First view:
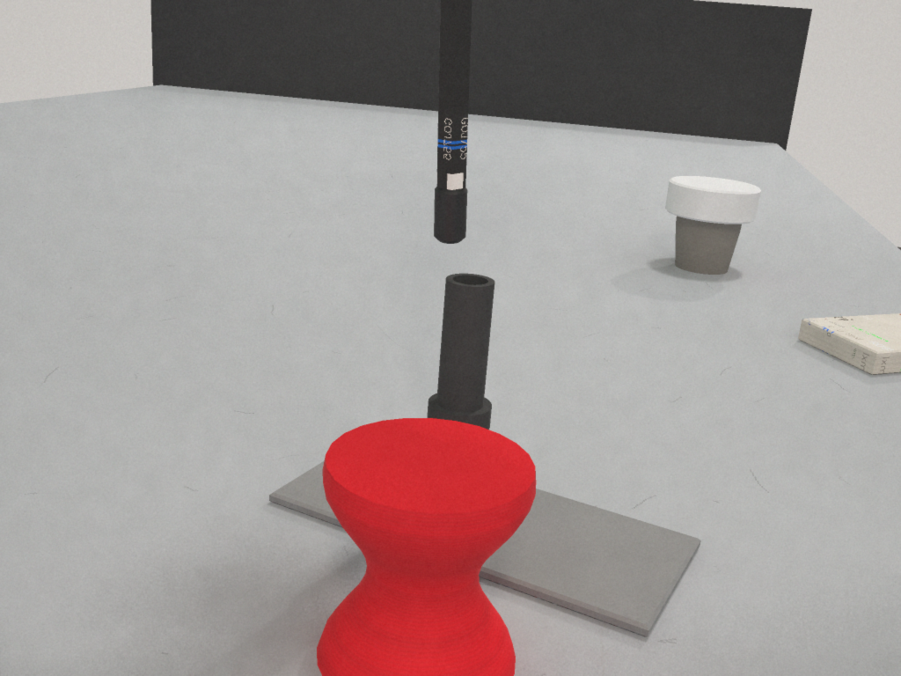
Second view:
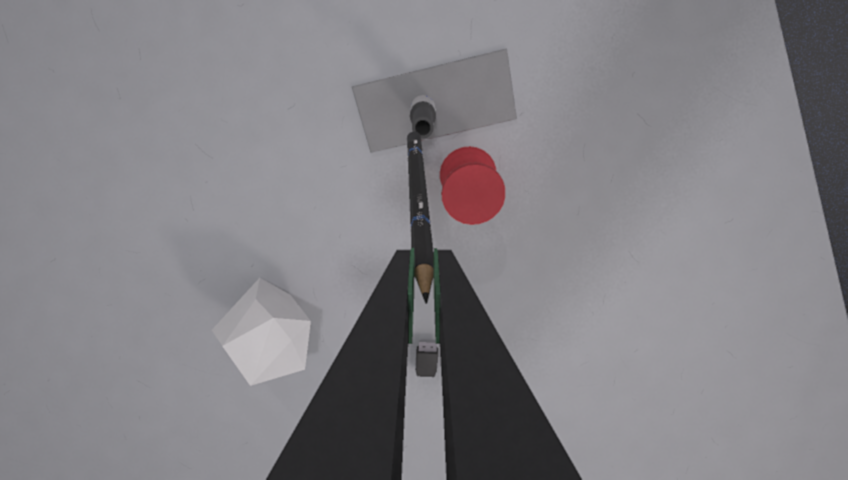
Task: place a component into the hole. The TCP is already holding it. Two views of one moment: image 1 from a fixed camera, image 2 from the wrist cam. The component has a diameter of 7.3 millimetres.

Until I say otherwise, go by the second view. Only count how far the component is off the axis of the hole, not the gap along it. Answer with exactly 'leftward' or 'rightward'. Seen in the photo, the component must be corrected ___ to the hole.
rightward

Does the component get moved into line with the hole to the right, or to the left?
right
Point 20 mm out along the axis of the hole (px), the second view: [422, 136]
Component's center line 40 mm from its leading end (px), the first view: [454, 57]
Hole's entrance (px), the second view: [422, 127]
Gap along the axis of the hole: 8.8 mm
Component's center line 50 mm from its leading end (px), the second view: [417, 180]

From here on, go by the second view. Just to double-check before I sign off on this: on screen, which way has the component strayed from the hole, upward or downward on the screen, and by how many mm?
Downward, 3.1 mm

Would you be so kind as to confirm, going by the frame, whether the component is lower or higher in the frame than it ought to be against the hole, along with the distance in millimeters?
Lower, 3.1 mm
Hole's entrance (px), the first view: [470, 279]
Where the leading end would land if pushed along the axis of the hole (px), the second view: [414, 133]
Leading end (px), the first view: [449, 239]
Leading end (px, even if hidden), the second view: [413, 137]

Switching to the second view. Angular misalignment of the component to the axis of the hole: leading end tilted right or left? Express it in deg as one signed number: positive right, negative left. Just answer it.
-3
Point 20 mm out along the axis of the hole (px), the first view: [477, 192]

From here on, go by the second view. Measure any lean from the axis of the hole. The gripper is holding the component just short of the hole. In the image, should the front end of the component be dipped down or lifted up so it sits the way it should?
down

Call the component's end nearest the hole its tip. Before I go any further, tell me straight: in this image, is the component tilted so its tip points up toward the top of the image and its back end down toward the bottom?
Yes
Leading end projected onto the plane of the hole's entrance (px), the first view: [446, 277]

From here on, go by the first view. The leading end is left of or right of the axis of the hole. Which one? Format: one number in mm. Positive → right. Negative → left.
-5.4

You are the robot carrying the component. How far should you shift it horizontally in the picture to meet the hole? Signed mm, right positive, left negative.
+5.4 mm
